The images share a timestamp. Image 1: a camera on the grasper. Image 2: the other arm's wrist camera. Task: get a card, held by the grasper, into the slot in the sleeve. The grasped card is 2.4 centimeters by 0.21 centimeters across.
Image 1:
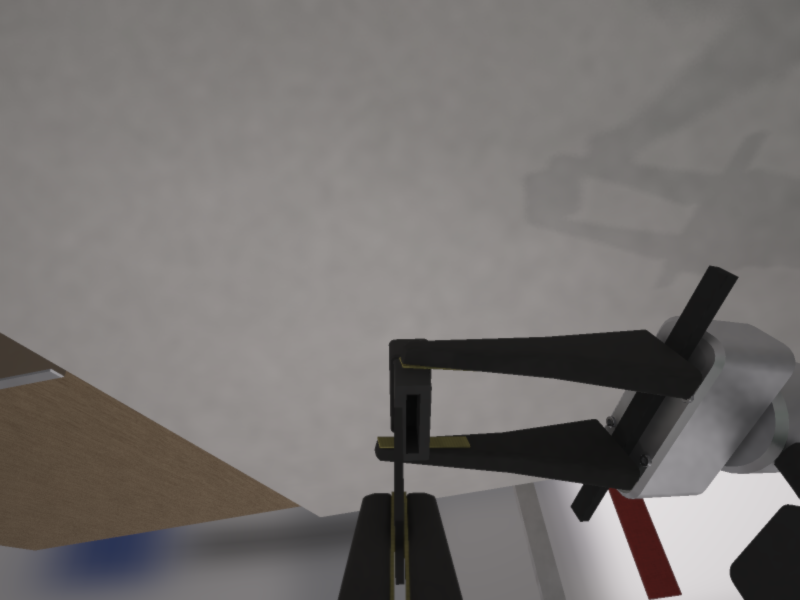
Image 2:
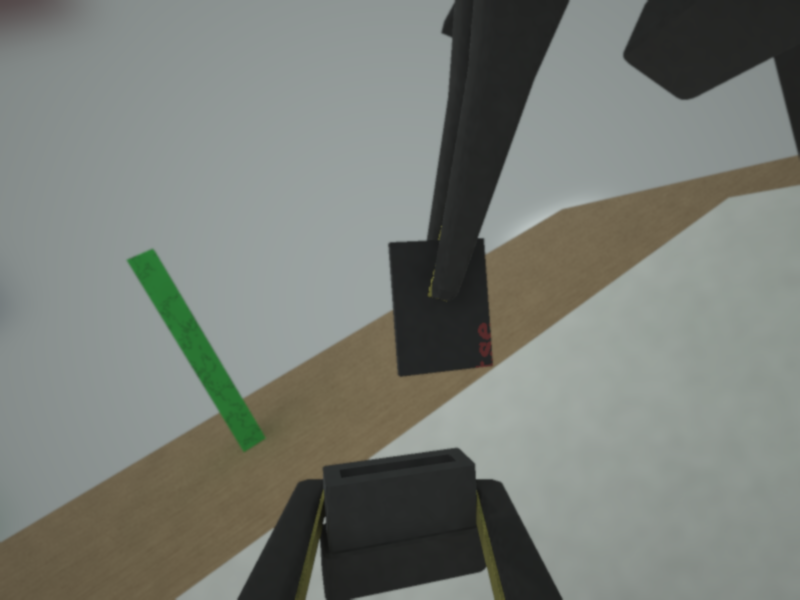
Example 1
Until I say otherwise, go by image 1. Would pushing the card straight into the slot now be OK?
No. Shift the card 4.6 mm right and 14.6 mm away from the camera. Then guide it straight in.
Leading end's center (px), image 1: (398, 439)
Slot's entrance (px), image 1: (412, 425)
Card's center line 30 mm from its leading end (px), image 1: (399, 545)
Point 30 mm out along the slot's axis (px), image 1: (420, 506)
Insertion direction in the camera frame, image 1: [-0.04, -0.49, 0.87]
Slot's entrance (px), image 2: (398, 465)
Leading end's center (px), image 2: (446, 370)
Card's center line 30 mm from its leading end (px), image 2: (437, 248)
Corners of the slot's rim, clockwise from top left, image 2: (339, 469), (449, 454), (456, 461), (341, 477)
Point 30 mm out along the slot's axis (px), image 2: (392, 334)
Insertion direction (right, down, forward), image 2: [0.05, 1.00, 0.04]
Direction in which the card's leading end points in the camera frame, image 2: [0.07, 1.00, 0.01]
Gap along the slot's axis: 19.4 mm
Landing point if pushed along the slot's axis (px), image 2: (449, 449)
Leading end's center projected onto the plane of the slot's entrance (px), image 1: (396, 392)
